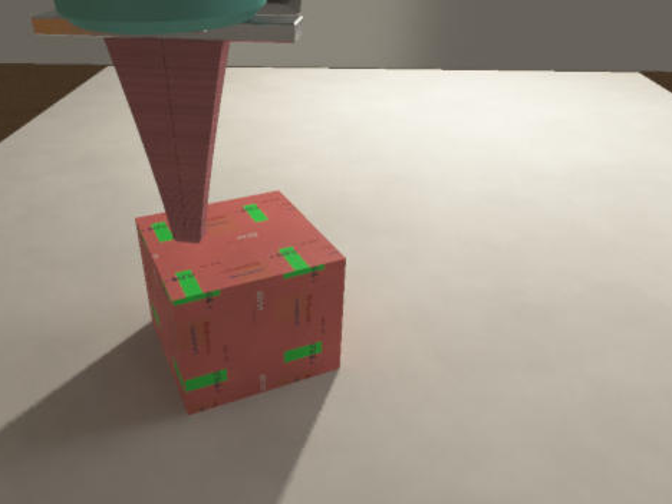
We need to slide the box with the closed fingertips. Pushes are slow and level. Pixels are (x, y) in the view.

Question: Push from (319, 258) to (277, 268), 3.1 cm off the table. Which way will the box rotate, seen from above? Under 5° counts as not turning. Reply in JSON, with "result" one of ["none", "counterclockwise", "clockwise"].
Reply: {"result": "counterclockwise"}
